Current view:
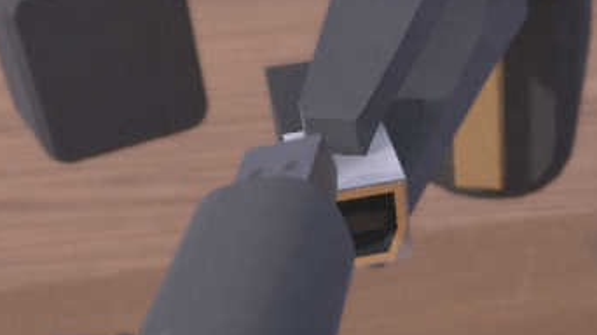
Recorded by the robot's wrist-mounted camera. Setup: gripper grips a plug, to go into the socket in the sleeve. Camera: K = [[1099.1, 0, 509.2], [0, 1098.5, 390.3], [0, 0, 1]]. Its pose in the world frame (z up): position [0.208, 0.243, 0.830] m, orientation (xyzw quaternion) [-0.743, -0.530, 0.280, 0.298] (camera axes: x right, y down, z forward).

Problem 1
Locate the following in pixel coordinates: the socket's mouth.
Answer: (359, 228)

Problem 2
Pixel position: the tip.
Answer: (298, 171)

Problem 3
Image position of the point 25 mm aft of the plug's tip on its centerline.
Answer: (245, 326)

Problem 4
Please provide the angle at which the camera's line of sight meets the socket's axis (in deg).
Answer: 35.3 degrees

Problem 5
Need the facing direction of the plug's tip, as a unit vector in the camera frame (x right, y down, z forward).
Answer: [0.03, -0.66, 0.75]

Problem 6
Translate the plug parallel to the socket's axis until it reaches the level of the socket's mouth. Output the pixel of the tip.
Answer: (294, 156)

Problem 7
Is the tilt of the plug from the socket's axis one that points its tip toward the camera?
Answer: no

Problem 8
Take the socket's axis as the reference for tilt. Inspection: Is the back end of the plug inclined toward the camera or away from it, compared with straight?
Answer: The back end is inclined 4.8° toward the camera.

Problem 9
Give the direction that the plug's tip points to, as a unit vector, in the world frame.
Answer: [-0.95, 0.31, -0.01]

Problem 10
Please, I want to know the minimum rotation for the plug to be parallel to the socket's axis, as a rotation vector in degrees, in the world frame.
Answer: [1, 4, 18]

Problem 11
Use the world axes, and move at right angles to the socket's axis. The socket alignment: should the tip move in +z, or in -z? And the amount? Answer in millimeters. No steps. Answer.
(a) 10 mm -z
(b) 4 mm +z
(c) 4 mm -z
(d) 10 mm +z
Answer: a

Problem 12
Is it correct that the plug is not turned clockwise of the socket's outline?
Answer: Yes

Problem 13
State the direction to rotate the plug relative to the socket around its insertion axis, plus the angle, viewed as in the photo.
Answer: clockwise, 13.5°

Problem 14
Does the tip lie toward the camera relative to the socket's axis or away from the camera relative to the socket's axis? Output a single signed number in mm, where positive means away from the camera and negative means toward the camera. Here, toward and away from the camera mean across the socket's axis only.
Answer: -11

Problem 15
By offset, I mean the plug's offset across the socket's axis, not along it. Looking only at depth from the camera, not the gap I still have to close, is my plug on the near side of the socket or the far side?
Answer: It's on the near side.

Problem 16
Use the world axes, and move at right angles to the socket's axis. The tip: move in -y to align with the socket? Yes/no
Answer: no

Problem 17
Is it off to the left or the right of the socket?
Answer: left

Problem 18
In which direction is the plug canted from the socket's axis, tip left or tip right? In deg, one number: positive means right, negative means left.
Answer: 18.0
